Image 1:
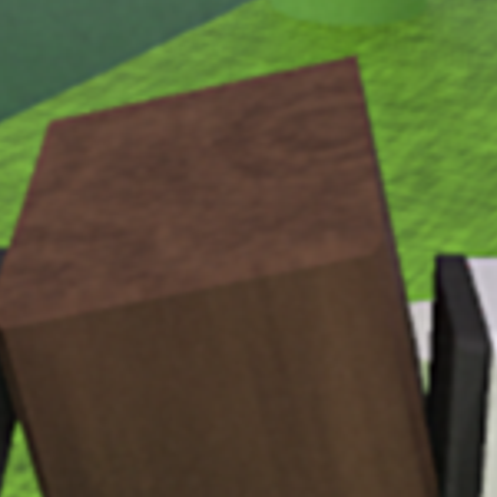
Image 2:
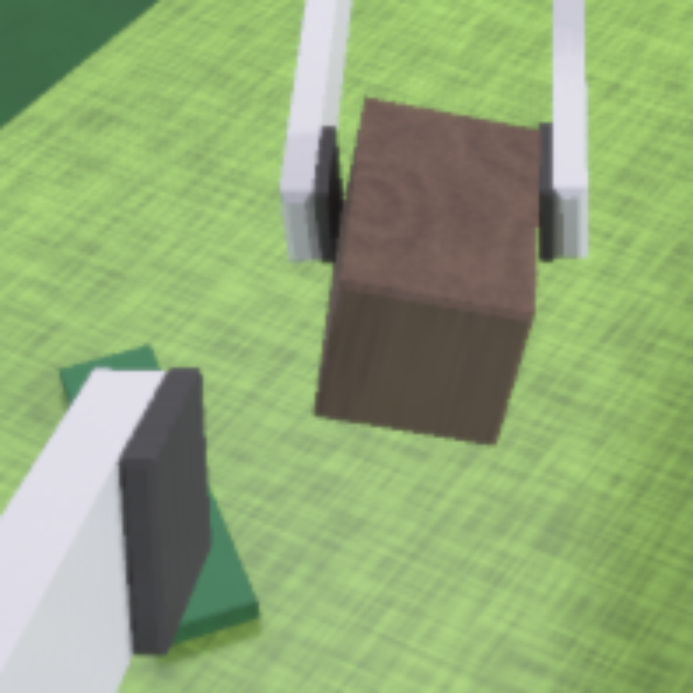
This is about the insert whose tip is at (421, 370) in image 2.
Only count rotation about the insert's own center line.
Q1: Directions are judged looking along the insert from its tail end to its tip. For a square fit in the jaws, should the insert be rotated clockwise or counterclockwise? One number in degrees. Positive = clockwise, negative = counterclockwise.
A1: 14
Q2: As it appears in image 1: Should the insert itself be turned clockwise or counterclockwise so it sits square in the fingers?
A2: clockwise
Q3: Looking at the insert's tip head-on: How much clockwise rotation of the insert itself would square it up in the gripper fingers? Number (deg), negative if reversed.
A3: -14
